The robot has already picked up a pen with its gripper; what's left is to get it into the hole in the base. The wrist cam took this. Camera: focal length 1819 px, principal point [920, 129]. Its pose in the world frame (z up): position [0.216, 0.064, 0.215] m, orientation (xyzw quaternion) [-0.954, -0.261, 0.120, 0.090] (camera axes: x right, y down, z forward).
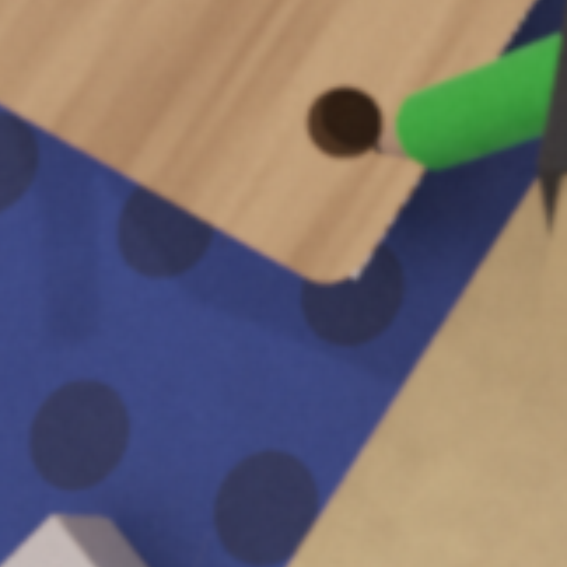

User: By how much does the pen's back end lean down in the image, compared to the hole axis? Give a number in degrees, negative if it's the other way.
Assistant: -12.8
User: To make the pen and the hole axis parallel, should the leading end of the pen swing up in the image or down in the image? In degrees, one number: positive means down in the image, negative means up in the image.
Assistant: -12.8
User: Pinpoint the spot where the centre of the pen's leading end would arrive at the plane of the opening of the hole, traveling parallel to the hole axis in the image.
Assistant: [383, 138]
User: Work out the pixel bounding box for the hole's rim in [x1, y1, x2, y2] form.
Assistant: [306, 86, 383, 159]
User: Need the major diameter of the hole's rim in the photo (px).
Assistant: 77 px
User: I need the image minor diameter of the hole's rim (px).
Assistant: 73 px
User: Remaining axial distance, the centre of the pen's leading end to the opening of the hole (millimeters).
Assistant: Unclear when looking along the axis: roughly 8 to 30 mm. A side view would settle it.
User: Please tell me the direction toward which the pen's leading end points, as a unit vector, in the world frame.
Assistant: [-0.69, -0.46, -0.56]
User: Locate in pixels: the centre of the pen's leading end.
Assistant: [377, 149]
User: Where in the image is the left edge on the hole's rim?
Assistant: [306, 123]
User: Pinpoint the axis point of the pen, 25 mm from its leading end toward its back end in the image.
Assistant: [519, 96]
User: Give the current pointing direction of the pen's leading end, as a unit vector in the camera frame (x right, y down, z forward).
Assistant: [-0.71, 0.20, 0.67]
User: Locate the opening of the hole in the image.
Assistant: [345, 122]
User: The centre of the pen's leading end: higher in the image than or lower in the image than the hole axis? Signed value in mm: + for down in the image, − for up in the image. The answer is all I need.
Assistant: 1.8
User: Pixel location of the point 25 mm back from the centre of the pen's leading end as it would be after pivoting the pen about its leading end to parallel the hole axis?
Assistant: [369, 163]
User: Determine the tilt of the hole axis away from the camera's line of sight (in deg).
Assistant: 3.1 degrees
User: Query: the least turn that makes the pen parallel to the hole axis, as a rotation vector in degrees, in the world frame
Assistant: [24, -19, -14]
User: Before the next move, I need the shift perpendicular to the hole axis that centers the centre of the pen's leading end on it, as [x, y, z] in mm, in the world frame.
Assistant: [-3.8, -0.7, 2.2]
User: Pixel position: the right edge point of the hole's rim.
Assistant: [383, 122]
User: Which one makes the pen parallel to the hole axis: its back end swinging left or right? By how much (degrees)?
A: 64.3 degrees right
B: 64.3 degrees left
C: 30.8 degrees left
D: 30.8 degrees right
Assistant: C
